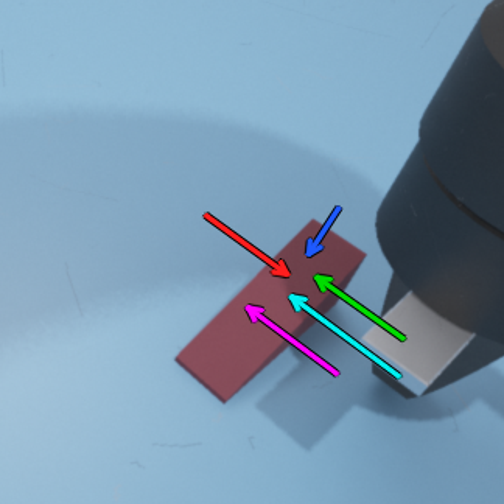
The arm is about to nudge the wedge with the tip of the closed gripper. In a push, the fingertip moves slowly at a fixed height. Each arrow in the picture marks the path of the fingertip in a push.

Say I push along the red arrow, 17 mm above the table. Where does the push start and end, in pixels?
From (206, 215) to (287, 274)

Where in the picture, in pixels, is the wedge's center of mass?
(281, 302)

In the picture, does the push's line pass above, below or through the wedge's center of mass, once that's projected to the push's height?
Above it

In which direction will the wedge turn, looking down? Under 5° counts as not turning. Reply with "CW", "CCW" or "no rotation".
CW
